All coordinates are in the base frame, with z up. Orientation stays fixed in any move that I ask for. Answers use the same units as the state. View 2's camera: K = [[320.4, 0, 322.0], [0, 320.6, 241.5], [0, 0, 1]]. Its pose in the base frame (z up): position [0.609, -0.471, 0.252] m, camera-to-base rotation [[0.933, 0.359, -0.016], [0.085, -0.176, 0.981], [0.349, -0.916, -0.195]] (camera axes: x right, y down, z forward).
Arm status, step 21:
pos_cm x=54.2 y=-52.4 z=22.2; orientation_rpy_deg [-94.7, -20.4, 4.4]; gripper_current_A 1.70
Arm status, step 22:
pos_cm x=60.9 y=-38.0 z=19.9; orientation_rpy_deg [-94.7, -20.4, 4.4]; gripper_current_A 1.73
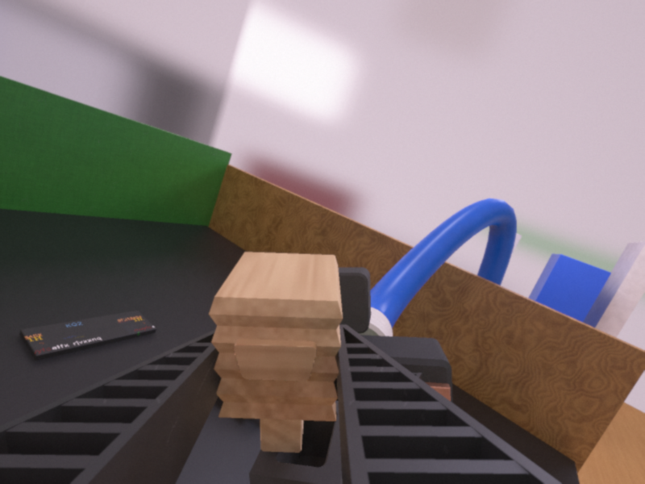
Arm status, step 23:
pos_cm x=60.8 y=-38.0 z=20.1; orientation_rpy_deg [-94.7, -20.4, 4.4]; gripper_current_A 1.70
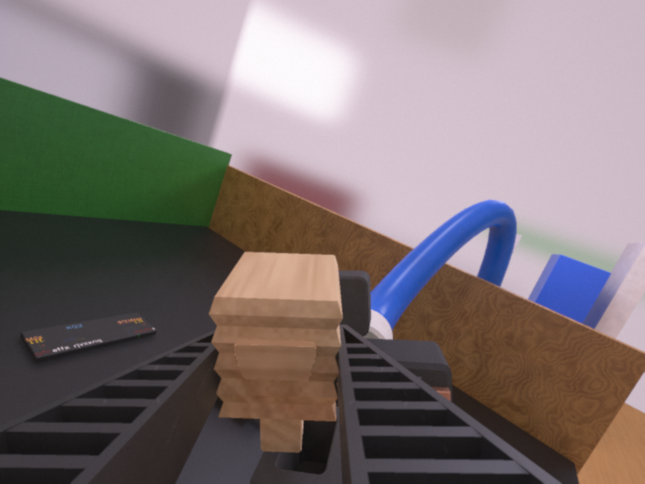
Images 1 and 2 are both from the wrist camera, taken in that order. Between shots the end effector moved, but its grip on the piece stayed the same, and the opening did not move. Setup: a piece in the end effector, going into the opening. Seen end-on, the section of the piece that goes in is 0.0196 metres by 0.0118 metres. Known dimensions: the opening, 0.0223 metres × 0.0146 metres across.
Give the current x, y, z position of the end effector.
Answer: x=60.8 y=-38.0 z=20.1
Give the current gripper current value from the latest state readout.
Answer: 1.70 A
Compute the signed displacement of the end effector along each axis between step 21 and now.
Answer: x=6.6 y=14.4 z=-2.1
